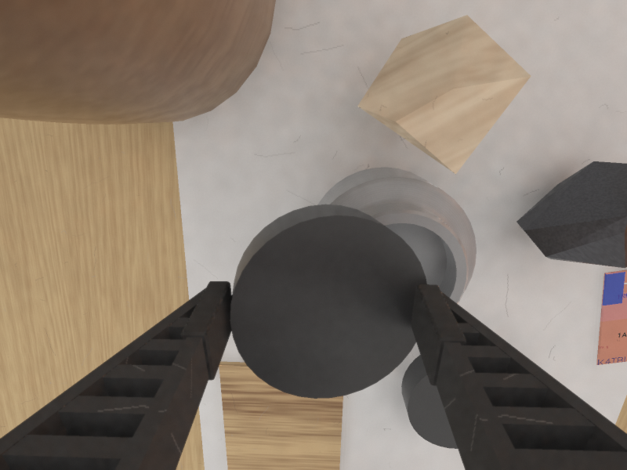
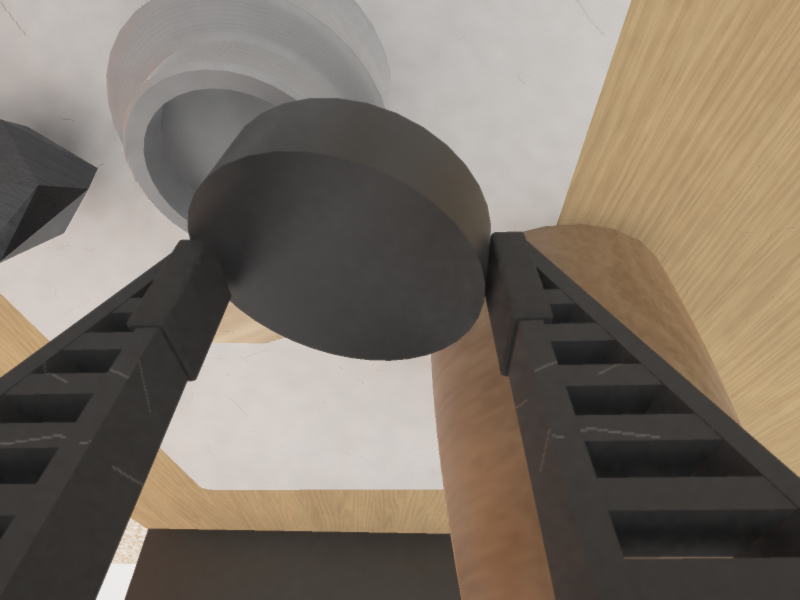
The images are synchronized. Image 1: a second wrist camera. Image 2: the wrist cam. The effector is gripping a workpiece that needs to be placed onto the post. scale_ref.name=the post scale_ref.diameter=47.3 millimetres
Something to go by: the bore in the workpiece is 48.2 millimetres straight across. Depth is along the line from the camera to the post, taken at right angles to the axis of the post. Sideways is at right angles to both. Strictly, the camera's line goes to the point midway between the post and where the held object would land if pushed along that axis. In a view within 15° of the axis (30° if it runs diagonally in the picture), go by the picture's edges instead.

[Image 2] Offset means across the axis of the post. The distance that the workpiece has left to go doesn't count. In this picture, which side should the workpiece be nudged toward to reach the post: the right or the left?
It should be nudged toward the left.

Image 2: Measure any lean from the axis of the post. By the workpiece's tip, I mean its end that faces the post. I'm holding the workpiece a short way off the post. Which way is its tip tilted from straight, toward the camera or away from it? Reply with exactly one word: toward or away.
toward

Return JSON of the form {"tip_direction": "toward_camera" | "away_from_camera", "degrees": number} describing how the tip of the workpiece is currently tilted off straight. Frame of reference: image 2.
{"tip_direction": "toward_camera", "degrees": 6.4}
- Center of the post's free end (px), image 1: [397, 278]
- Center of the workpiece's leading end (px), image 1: [323, 290]
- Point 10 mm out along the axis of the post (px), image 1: [404, 292]
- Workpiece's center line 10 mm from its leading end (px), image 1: [330, 306]
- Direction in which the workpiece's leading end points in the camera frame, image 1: [-0.16, -0.27, 0.95]
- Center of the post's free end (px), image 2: [242, 179]
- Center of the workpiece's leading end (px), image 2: [355, 227]
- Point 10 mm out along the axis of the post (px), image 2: [230, 209]
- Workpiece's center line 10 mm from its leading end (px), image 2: [341, 263]
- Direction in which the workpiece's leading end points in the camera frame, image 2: [0.19, -0.77, 0.60]
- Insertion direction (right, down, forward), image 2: [0.00, -0.76, 0.65]
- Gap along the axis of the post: 13.9 mm
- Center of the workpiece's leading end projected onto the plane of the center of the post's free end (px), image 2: [359, 185]
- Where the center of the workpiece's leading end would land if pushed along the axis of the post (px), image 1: [323, 271]

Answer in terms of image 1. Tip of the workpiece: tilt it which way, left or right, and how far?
11.3° to the right

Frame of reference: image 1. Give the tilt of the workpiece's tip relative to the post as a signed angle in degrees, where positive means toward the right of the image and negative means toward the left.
-11.3°
